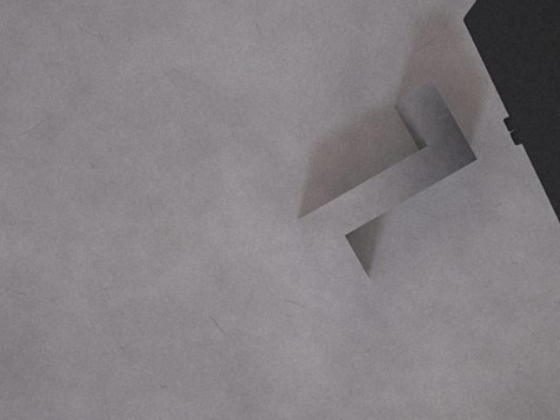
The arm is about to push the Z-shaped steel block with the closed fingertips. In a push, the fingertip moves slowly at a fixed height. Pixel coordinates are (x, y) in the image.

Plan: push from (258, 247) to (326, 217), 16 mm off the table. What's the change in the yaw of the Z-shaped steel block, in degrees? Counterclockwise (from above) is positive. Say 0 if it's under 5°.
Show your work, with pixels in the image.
In the image, it goes mostly right.
The center of mass is at (383, 191).
The push's line passes through the center of mass.
Pushing right, through the center of mass, slides it with almost no turn.
Answer: 0
